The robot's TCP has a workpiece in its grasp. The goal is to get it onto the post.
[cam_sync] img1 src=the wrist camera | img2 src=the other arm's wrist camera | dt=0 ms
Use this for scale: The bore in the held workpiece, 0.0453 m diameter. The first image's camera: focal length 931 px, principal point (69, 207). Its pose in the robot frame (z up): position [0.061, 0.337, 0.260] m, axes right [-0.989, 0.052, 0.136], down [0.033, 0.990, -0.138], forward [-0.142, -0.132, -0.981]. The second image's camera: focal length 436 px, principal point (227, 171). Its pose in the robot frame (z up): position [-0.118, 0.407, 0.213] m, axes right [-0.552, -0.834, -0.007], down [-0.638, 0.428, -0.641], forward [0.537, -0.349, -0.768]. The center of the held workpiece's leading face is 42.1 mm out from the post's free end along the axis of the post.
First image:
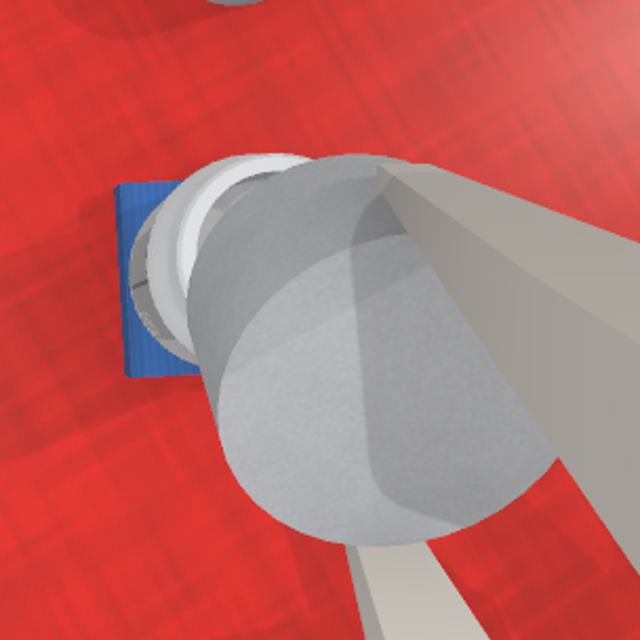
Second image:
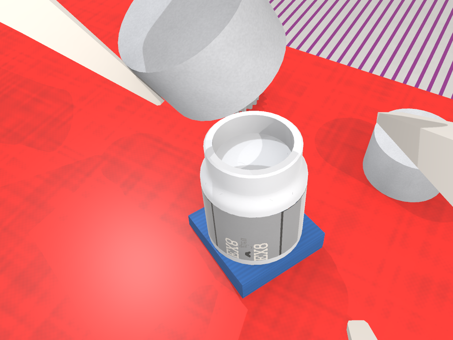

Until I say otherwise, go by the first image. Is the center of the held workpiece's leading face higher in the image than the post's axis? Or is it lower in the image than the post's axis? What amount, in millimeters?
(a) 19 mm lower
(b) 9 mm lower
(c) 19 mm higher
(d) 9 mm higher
b

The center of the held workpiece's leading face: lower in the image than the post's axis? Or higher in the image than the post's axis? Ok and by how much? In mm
9 mm lower

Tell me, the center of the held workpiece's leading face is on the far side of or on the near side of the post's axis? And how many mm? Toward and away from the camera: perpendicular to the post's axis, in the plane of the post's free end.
5 mm to the near side

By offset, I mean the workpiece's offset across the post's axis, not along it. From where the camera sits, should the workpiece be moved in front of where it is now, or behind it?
behind

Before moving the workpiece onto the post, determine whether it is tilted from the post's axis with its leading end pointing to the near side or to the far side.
far side

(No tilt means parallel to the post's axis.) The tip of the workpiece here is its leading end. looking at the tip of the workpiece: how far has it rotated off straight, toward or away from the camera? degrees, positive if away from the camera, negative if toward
+8°

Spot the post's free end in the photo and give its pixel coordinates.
(282, 256)

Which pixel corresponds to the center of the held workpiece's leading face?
(337, 297)

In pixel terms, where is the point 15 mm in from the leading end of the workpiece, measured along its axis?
(367, 344)

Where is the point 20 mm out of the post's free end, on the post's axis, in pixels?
(311, 247)

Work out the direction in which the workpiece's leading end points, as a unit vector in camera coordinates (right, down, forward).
[-0.03, -0.38, 0.92]

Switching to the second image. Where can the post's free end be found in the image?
(252, 140)

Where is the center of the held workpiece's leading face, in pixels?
(224, 62)

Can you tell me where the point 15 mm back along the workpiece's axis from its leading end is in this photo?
(202, 36)

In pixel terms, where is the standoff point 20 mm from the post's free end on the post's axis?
(252, 104)

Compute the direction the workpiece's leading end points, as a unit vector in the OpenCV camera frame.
[0.49, 0.41, 0.77]

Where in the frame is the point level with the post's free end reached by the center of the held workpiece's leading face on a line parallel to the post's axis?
(230, 145)

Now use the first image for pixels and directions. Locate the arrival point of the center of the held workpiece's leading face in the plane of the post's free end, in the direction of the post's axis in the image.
(271, 304)
